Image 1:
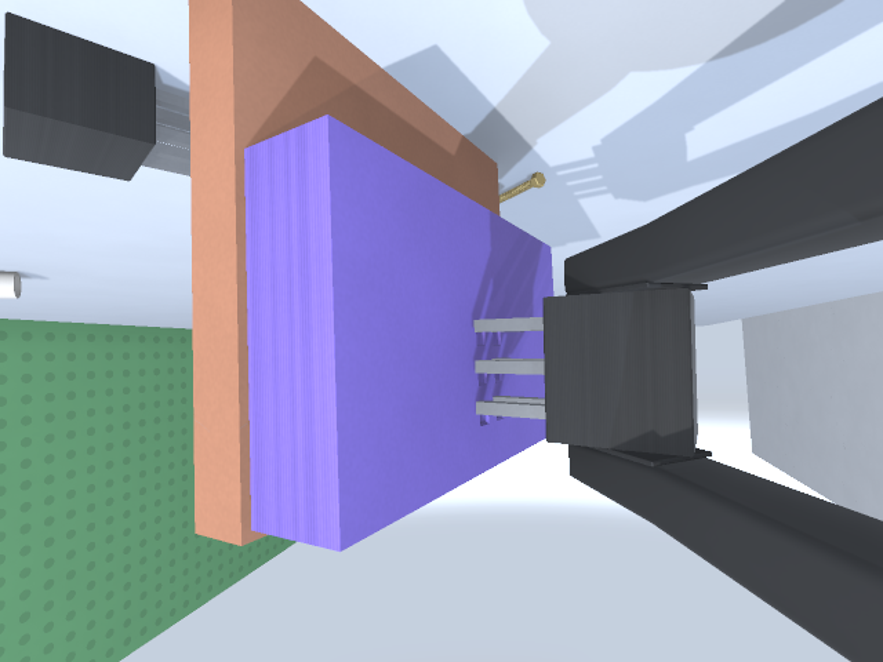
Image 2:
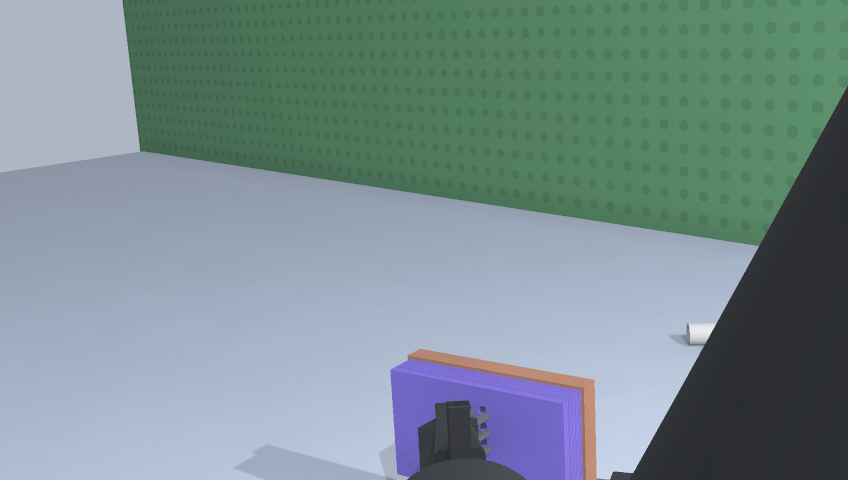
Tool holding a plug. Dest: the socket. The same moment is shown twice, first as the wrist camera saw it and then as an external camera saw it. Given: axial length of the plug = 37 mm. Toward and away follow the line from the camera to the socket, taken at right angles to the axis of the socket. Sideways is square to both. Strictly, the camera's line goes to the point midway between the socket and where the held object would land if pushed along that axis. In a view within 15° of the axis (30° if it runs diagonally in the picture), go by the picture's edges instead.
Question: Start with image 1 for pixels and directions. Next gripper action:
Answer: Tilt the plug's back end 2.2° toward the top of the picture, pivoting on its tip. Move the plug 1.9 mm toward the bottom of the picture and 3.1 mm away from the viewer. Then push it straight in.

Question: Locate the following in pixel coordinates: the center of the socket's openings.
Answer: (490, 374)

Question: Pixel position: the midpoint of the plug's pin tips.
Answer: (486, 365)

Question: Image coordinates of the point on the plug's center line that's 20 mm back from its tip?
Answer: (586, 366)

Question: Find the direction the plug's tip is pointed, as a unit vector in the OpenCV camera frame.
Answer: [-0.86, 0.02, 0.51]

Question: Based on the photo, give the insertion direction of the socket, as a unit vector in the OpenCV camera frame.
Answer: [-0.86, 0.06, 0.51]

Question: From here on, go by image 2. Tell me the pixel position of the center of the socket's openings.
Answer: (475, 424)

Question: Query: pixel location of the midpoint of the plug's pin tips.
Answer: (480, 430)

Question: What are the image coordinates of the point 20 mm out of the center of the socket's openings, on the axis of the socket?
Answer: (451, 440)

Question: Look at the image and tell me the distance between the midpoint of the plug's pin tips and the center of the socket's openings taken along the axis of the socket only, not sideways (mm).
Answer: 0.5

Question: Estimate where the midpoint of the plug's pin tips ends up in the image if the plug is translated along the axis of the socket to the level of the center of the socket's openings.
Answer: (481, 430)

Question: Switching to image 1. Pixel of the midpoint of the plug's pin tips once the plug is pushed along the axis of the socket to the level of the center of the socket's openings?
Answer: (484, 365)

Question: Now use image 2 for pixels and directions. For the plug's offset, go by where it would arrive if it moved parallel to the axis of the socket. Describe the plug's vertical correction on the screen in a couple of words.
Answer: Move it up

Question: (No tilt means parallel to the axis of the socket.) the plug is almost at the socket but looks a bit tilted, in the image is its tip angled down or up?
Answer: its tip is angled down.

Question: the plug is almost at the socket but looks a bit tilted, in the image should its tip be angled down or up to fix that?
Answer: its tip should be angled up.
